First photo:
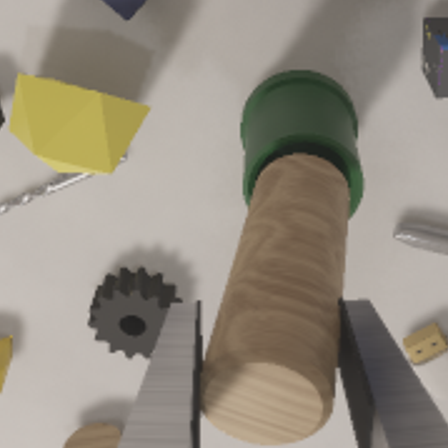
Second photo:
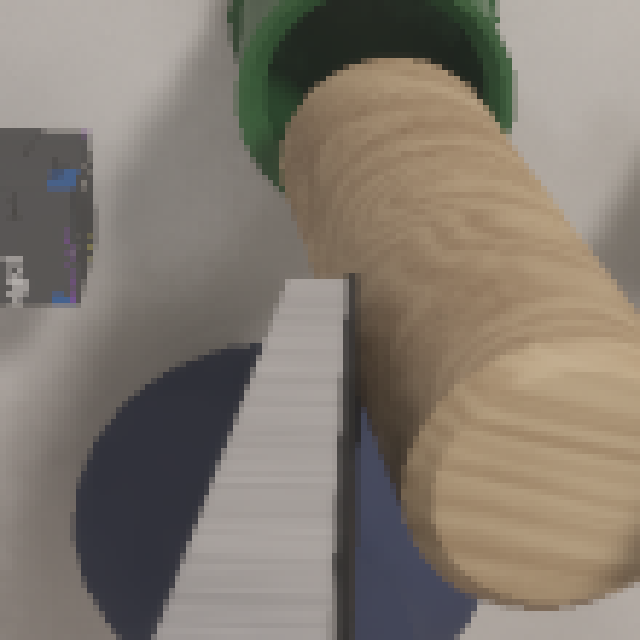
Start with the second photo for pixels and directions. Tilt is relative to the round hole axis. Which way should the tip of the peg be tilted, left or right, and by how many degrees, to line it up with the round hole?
Right, 6.4 degrees
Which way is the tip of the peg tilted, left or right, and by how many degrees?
Left, 6.4 degrees
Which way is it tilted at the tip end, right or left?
left
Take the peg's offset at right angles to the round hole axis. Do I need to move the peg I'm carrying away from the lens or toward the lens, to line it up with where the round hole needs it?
I need to move it toward the lens.
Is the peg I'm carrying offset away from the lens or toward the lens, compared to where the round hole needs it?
It's offset away from the lens.
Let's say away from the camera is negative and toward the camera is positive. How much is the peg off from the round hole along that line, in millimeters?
-4.0 mm
